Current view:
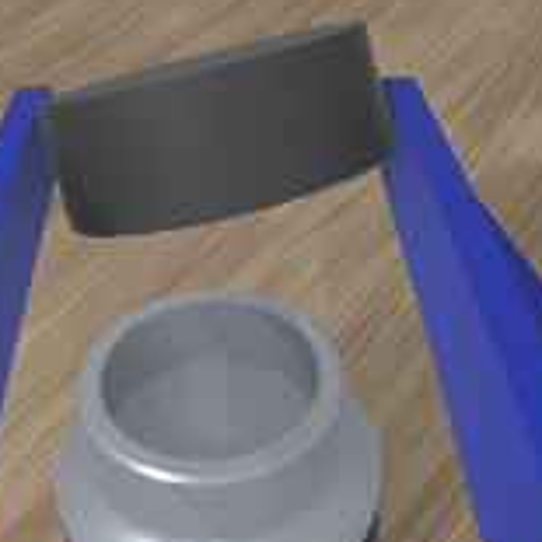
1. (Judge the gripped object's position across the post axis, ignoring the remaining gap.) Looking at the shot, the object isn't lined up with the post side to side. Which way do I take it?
Left
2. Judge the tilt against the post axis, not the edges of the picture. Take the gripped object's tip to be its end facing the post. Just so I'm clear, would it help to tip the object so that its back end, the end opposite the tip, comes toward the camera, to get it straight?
Yes
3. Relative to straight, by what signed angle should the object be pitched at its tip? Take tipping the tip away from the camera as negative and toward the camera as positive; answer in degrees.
-27°
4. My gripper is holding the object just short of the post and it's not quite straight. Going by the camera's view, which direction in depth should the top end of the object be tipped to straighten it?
Toward the camera
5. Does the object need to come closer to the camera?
Yes.
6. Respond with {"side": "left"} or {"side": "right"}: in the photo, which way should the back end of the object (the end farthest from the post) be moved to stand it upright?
{"side": "right"}
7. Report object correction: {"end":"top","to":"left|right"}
{"end":"top","to":"right"}
